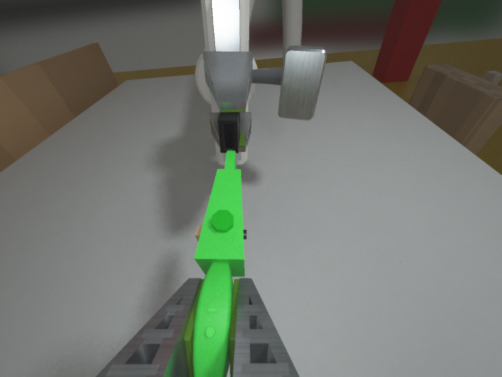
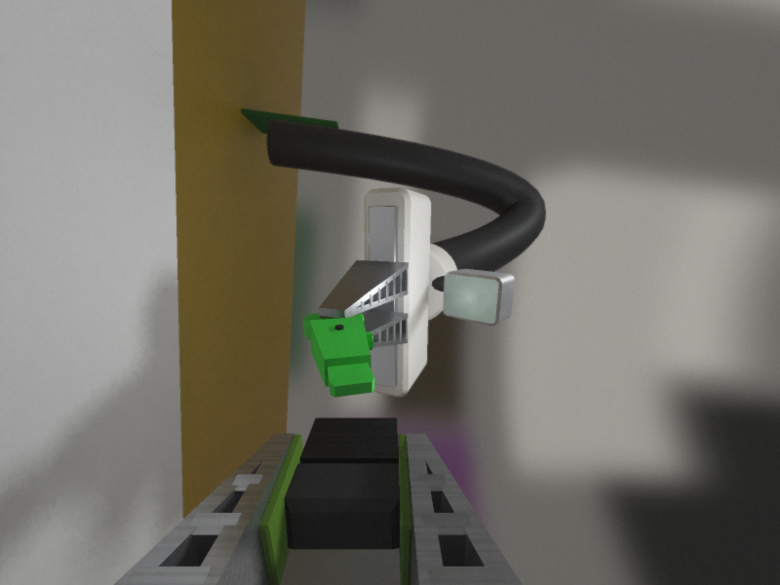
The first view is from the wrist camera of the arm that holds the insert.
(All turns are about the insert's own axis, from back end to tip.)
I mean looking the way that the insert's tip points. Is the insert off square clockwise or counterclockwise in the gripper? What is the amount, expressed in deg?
0°
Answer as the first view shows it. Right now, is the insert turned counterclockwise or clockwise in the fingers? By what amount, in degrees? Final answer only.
0°
